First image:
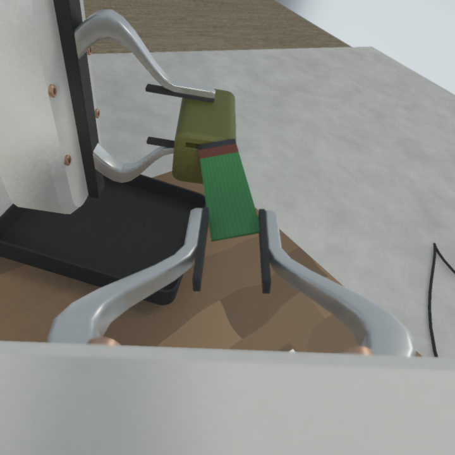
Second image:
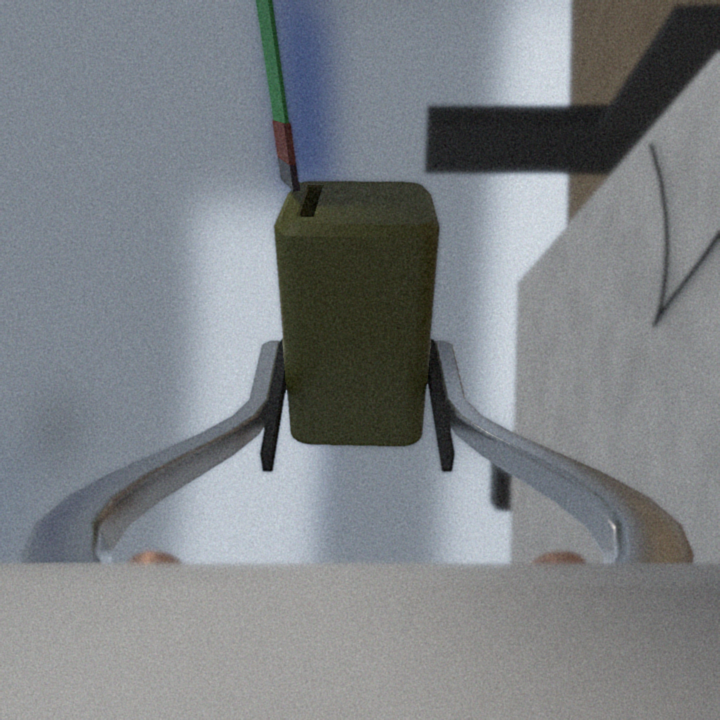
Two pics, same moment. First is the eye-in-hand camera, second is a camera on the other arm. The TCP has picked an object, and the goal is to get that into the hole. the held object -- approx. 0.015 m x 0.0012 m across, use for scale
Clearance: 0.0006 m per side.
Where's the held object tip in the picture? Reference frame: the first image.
(216, 143)

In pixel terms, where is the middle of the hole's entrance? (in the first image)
(205, 148)

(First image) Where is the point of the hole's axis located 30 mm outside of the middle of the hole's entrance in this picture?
(201, 197)

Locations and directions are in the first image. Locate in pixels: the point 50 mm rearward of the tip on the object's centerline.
(234, 226)

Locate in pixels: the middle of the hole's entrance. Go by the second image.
(311, 199)

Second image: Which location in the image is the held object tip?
(289, 184)

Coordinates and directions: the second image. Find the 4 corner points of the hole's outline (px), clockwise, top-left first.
(308, 185), (322, 185), (313, 216), (298, 216)

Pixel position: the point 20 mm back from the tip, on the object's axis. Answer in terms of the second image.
(270, 51)

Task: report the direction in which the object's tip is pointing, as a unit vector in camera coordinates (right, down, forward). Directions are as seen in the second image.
[0.09, 0.89, 0.44]

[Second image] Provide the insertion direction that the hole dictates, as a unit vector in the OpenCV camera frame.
[0.00, 0.84, 0.54]

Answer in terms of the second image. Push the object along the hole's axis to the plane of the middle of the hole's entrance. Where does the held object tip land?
(290, 192)

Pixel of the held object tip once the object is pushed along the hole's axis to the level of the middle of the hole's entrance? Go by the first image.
(216, 141)

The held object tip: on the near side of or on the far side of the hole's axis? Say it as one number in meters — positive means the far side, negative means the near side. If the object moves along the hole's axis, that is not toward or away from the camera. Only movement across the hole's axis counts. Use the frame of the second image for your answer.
+0.0046

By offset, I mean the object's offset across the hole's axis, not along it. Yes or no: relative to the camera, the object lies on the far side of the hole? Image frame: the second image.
Yes

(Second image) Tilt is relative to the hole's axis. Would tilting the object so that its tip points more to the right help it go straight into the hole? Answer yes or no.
no

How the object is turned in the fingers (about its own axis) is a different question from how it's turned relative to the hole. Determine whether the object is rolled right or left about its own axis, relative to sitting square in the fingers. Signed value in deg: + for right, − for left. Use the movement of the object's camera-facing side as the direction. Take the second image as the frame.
+8

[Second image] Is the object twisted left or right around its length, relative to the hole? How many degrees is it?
right, 17°

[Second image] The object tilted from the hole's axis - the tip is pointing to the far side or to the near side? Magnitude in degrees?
near side, 7°
